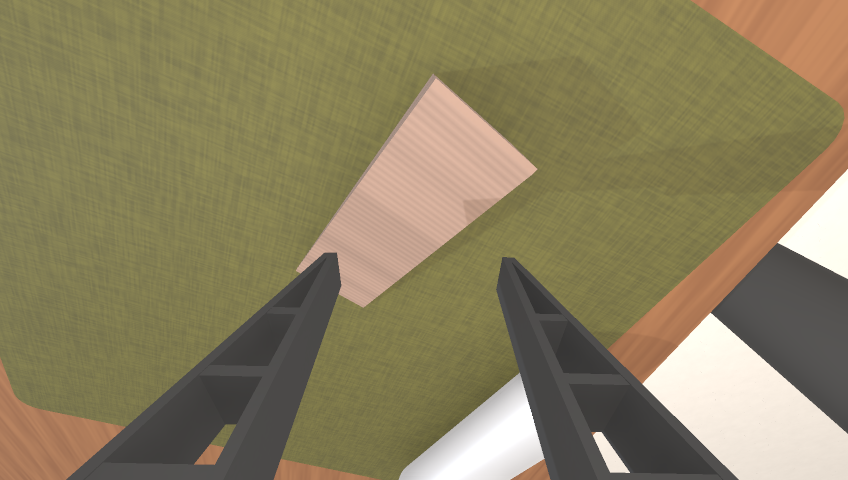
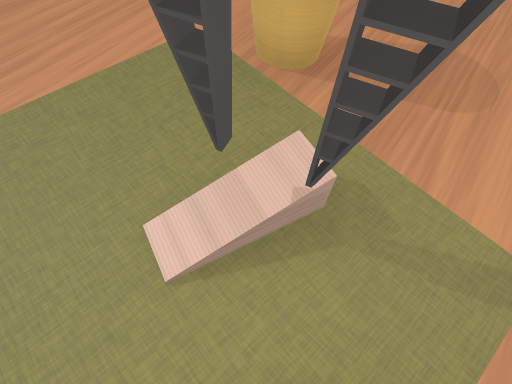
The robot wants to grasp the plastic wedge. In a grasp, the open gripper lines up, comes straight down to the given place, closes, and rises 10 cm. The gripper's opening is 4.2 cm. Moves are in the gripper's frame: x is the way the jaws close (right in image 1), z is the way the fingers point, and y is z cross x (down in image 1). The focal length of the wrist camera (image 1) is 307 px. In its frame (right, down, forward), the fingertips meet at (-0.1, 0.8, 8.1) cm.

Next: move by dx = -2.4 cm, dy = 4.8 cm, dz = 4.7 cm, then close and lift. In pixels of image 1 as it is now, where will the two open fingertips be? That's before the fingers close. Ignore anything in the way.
(324, 291) and (413, 293)

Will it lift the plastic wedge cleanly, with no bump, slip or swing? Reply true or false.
false
